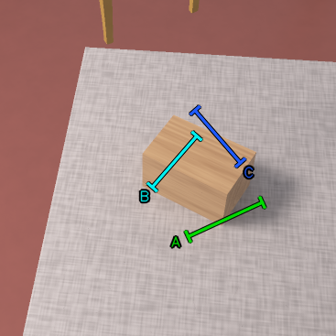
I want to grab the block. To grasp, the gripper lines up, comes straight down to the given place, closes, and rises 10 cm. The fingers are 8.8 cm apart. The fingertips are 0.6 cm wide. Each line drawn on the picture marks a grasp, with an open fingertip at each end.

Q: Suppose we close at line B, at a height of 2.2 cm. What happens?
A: It's held firmly, and lifts cleanly.
